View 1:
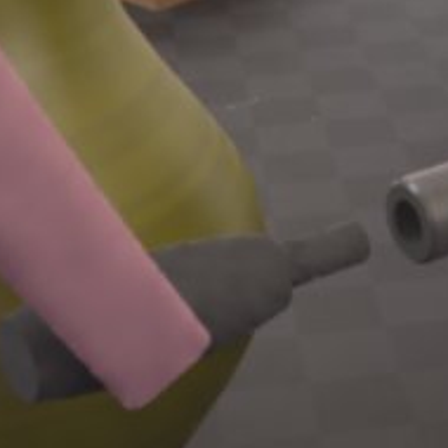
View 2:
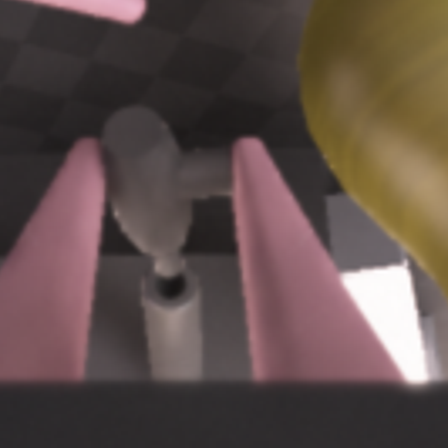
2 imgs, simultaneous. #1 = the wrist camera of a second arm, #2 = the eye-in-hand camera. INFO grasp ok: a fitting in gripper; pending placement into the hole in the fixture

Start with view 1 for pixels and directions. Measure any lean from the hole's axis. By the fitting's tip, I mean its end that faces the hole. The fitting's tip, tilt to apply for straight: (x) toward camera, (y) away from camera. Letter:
x
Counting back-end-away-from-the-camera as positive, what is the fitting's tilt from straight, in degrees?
-5 degrees
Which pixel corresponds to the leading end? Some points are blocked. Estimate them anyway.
(357, 241)
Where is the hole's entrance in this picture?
(408, 223)
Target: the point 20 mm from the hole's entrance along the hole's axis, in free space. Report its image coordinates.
(214, 288)
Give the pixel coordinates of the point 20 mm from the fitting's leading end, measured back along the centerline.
(165, 308)
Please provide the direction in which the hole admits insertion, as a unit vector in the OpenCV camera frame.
[0.85, -0.31, 0.44]
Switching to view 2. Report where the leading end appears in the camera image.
(169, 264)
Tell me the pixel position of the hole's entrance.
(170, 284)
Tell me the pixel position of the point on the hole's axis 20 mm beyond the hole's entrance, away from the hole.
(165, 209)
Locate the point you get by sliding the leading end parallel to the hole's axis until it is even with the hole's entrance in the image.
(170, 283)
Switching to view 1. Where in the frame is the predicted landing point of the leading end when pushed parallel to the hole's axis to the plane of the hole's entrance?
(408, 224)
